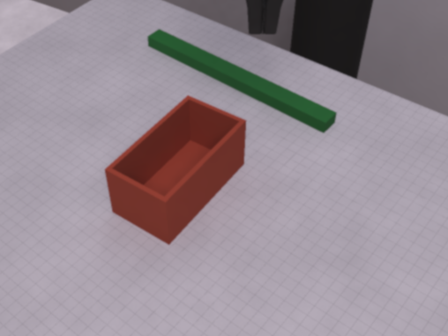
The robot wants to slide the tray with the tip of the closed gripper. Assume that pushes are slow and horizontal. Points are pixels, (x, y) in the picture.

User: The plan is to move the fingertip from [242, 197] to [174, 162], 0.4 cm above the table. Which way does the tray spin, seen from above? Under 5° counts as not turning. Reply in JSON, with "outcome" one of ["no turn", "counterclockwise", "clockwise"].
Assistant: {"outcome": "counterclockwise"}
